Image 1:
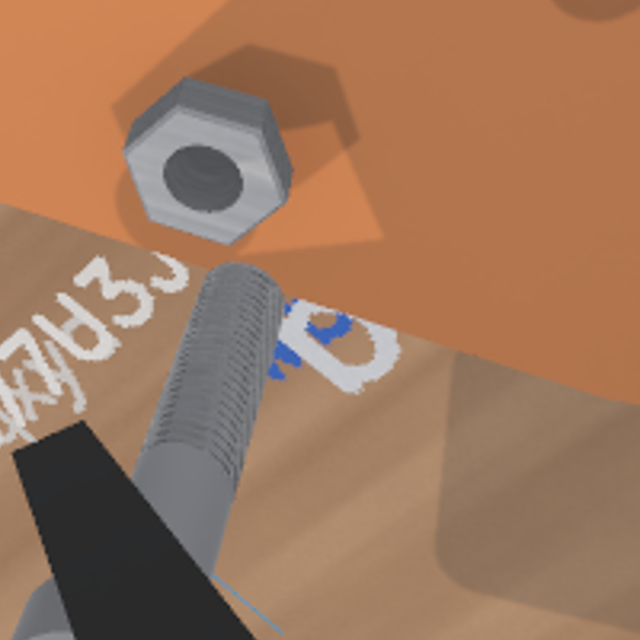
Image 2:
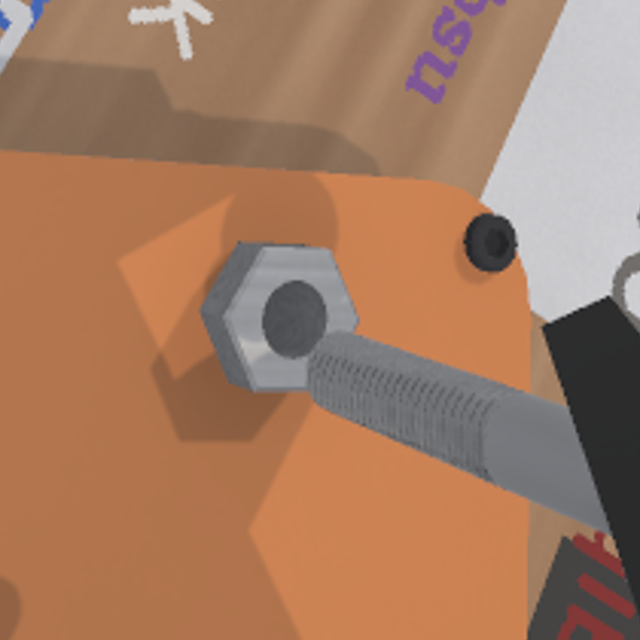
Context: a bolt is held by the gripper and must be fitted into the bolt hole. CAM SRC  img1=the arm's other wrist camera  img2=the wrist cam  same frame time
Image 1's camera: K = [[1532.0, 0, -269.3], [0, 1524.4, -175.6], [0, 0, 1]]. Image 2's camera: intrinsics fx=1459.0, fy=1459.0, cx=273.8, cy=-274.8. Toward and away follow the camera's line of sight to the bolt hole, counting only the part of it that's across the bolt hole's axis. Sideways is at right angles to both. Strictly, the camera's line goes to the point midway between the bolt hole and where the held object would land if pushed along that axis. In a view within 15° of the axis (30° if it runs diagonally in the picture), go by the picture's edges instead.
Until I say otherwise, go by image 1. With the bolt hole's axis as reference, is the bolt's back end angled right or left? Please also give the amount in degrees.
left, 3°
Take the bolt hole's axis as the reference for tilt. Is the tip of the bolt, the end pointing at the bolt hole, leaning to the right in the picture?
Yes
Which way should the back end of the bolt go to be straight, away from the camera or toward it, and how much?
Away from the camera, 3 degrees.
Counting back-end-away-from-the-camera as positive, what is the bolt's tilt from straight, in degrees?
-3 degrees
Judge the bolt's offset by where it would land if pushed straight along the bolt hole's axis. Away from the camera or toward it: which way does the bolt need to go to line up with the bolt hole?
away
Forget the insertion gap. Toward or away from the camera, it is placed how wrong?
Too much toward the camera
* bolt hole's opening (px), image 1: (202, 179)
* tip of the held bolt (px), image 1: (243, 296)
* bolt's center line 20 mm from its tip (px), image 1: (188, 467)
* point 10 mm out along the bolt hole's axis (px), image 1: (184, 246)
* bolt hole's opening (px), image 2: (295, 319)
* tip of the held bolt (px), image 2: (336, 370)
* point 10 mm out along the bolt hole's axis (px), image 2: (351, 334)
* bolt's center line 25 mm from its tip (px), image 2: (553, 455)
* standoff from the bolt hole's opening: 16.2 mm
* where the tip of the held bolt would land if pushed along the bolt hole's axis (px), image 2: (244, 341)
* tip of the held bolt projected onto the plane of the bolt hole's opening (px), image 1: (266, 178)
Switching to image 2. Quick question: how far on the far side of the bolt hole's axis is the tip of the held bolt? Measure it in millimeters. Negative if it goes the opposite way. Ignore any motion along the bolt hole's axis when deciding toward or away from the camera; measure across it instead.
-4.3
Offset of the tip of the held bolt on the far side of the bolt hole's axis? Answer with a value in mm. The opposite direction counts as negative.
-4.3
